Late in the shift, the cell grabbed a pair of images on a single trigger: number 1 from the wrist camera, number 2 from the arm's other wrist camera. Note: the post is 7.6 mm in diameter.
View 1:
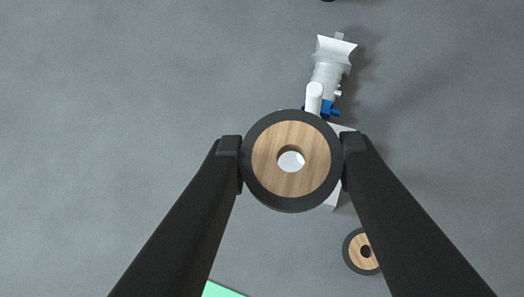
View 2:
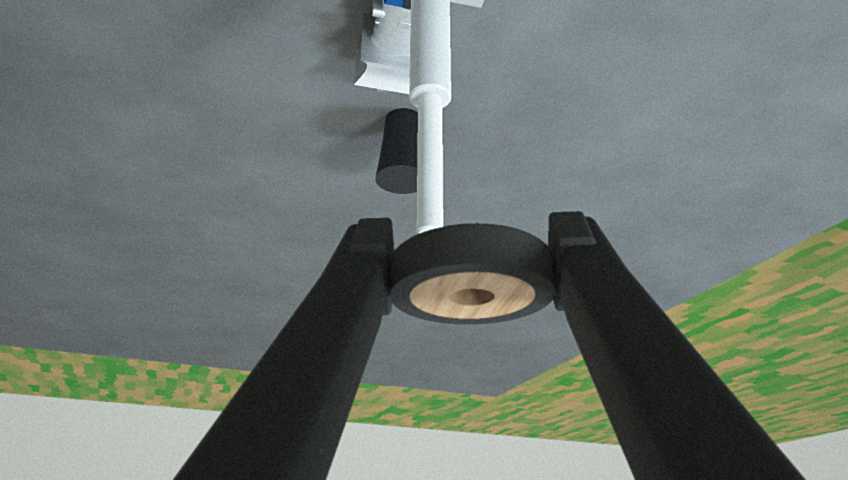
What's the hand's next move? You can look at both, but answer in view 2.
Move the gripped object 10 mm to the left and 40 mm further from the camera. Then guide it straight on.
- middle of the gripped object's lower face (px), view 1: (291, 164)
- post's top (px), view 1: (315, 88)
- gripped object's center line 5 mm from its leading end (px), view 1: (291, 160)
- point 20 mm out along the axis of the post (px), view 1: (318, 68)
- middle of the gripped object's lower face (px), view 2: (470, 258)
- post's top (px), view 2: (429, 233)
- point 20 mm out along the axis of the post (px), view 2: (429, 298)
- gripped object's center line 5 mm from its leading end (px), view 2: (471, 279)
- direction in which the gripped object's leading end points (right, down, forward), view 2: [0.00, -0.90, 0.44]
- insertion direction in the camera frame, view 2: [0.01, -0.89, 0.45]
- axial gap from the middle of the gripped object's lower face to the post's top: 27 mm
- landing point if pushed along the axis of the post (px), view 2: (468, 155)
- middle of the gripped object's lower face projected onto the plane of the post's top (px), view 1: (291, 178)
